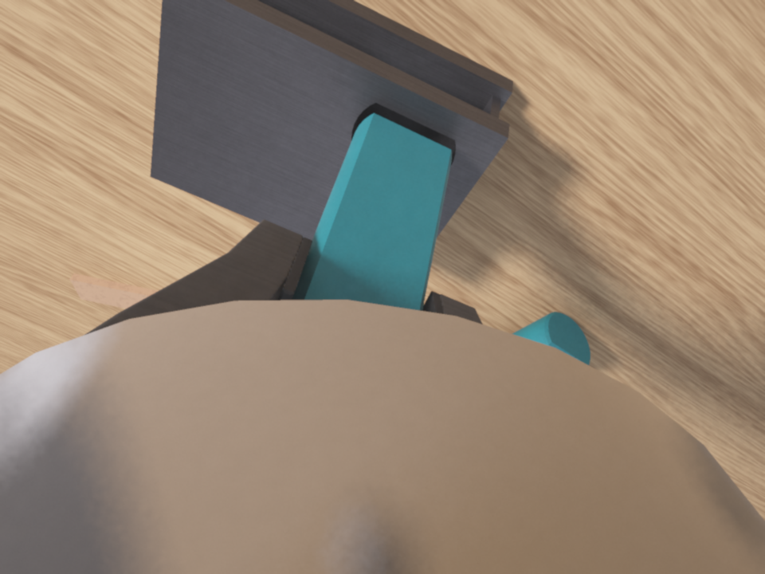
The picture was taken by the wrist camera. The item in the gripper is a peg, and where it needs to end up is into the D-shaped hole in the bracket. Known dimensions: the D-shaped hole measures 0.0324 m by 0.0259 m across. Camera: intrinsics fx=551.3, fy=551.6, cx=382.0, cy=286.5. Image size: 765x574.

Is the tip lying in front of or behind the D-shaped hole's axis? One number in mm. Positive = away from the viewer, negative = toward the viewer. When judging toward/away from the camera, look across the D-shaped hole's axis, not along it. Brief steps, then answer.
Tip at (402, 151), D-shaped hole at (402, 146)
Gap along the axis ≈ 3.6 mm
Pushed straight in, it lands at (404, 143)
Its miss has a component of 2.5 px toward the viewer
Scale that way ≈ 2.73 px/mm
Offset = 2.5 / 2.73 = 0.9 mm
So: -0.9
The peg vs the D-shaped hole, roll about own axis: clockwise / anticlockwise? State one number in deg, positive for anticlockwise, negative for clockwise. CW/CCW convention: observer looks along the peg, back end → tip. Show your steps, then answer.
Across its tip, its midline runs from (360, 131) to (443, 170)
Matched to the D-shaped hole, that would run from (360, 131) to (443, 170)
So it's rolled about 0°
So: 0
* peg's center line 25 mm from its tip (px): (386, 205)
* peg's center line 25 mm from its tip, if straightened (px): (386, 205)
